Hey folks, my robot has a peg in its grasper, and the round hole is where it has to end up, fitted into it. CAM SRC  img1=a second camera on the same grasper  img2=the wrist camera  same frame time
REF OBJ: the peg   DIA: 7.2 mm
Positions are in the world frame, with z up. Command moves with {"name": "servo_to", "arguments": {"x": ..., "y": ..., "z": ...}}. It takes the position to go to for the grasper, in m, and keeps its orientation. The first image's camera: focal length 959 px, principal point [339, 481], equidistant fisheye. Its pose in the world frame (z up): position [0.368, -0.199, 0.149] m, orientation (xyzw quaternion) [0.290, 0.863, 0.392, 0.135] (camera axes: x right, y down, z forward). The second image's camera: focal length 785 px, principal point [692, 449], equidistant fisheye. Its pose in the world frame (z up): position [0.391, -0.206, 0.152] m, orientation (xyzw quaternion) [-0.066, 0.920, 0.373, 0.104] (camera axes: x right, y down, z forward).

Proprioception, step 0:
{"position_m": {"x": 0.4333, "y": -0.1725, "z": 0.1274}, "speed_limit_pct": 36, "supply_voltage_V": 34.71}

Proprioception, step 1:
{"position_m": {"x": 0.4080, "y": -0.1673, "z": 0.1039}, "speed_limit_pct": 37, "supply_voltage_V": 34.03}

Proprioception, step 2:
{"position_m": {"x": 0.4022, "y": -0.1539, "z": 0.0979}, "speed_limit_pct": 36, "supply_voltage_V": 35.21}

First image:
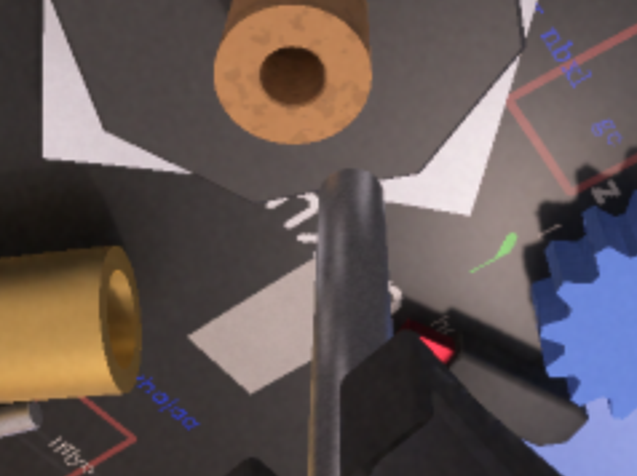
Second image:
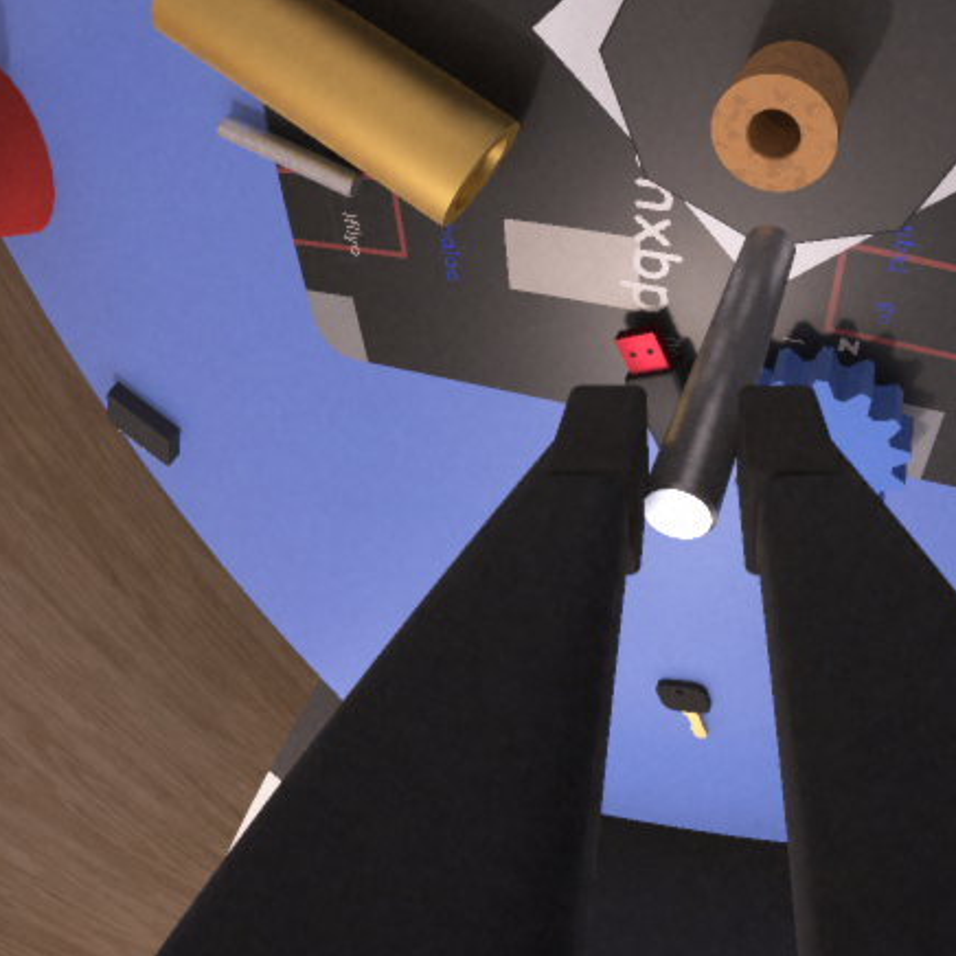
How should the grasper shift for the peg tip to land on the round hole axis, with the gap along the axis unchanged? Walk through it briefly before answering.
Now at {"x": 0.4022, "y": -0.1539, "z": 0.0979}
Move by {"x": 0.0040, "y": -0.0072, "z": 0.0000}
x: 0.4022 + 0.0040 = 0.4062
y: -0.1539 - 0.0072 = -0.1611
z: 0.0979 + 0.0000 = 0.0979
Answer: {"name": "servo_to", "arguments": {"x": 0.4062, "y": -0.1611, "z": 0.0979}}
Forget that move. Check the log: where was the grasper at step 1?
{"x": 0.4080, "y": -0.1673, "z": 0.1039}
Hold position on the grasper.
{"name": "servo_to", "arguments": {"x": 0.4022, "y": -0.1539, "z": 0.0979}}
